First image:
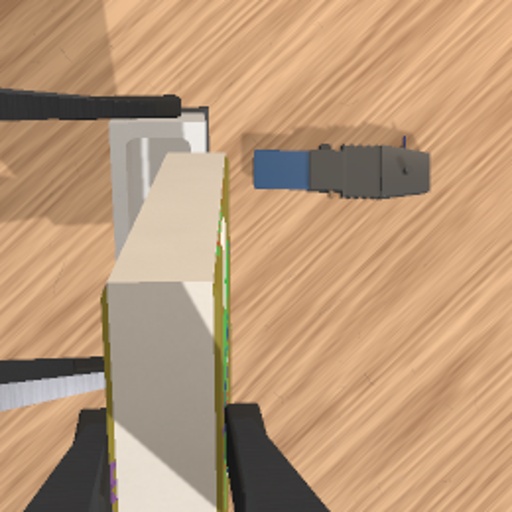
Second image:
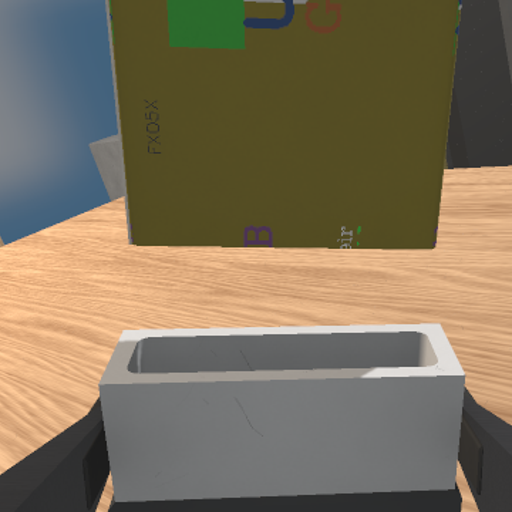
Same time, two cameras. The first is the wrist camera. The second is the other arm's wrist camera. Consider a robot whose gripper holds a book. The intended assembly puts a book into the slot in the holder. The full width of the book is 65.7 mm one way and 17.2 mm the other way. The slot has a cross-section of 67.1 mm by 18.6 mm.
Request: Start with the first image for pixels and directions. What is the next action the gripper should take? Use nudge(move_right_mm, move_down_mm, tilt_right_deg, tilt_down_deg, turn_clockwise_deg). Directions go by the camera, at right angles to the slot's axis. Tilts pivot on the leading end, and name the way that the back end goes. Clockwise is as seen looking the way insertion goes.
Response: nudge(-10.5, -0.7, 3, -1, 0)

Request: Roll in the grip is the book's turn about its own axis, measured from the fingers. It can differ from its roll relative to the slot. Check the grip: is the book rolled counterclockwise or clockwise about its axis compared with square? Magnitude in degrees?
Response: 0 degrees

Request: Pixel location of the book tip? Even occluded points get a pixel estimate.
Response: [198, 273]

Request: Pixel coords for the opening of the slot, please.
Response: [162, 253]

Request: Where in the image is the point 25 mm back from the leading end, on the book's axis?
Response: [194, 299]

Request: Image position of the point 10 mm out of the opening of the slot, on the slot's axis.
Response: [161, 260]

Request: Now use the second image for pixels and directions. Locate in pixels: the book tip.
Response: [285, 234]

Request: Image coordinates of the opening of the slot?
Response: [284, 351]

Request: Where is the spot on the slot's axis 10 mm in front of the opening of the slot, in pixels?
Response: [283, 309]

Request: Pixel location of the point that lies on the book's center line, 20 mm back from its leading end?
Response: [286, 143]

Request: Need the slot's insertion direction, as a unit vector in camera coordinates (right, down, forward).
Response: [-0.01, 0.91, 0.42]

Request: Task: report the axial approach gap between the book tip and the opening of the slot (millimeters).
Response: 24

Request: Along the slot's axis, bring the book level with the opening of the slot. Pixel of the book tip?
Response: [287, 331]

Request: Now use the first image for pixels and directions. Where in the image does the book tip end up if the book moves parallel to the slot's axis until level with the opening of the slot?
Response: [197, 254]
